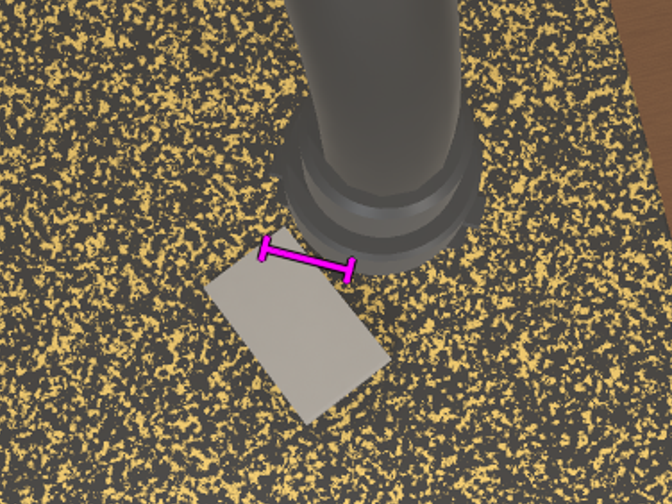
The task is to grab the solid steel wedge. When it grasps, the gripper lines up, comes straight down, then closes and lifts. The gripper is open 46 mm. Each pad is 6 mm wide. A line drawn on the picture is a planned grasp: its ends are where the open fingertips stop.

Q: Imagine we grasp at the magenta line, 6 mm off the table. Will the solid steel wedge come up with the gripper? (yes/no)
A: no
